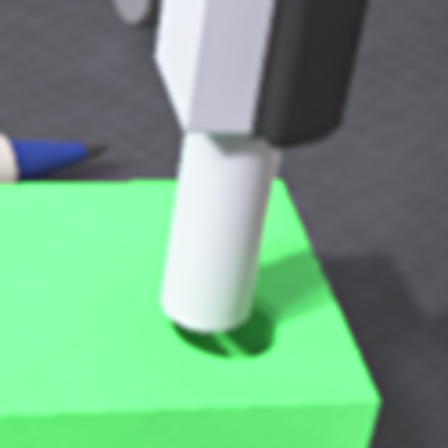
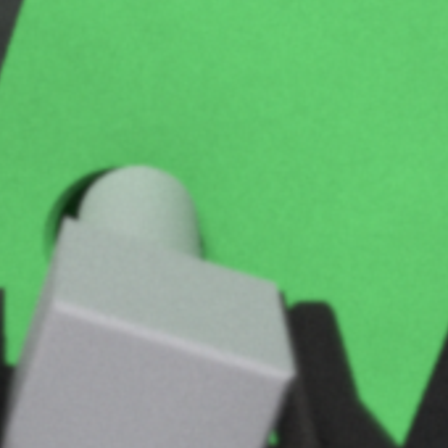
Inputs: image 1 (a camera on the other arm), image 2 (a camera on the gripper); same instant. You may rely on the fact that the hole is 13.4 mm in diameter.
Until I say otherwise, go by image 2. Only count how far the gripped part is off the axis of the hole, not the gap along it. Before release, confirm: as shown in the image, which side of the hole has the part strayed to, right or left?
Right
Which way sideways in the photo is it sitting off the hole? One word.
right
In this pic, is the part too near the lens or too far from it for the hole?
Too near
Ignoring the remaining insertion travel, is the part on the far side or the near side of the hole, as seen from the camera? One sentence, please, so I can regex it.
It is on the near side.
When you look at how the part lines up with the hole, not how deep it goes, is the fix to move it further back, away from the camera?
Yes
